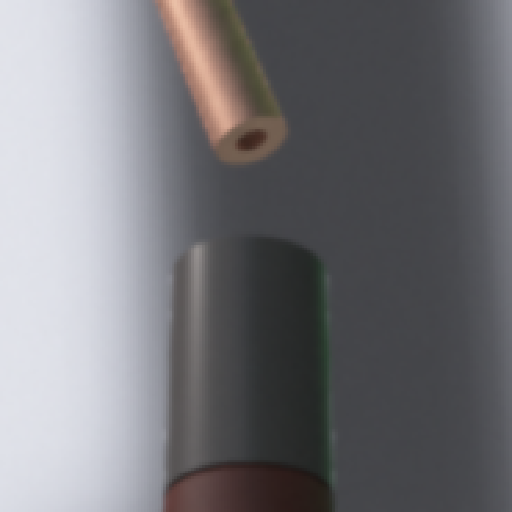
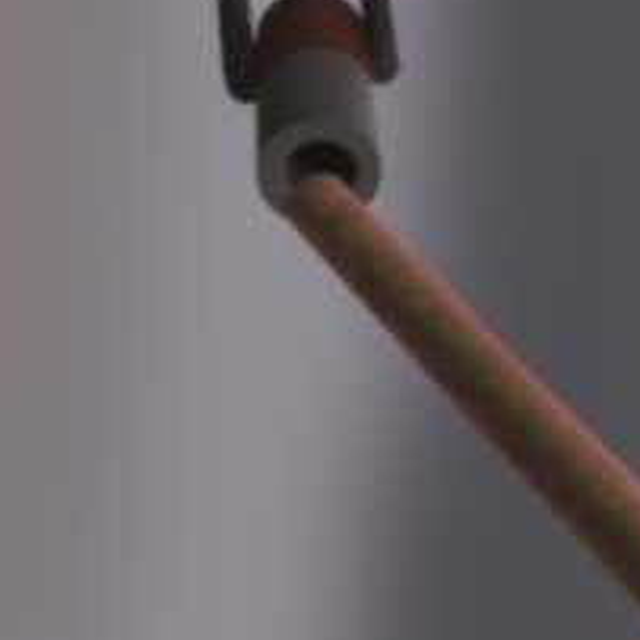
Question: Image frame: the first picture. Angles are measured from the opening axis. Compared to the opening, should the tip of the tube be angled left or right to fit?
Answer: Left.
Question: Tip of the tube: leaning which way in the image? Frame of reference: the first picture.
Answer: Right
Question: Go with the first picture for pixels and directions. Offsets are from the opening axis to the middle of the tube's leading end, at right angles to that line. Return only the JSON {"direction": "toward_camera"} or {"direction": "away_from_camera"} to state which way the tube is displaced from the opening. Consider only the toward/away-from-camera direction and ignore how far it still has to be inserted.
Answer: {"direction": "toward_camera"}
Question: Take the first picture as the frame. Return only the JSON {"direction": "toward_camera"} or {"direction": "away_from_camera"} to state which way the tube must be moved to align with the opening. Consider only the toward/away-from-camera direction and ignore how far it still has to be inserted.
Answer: {"direction": "away_from_camera"}
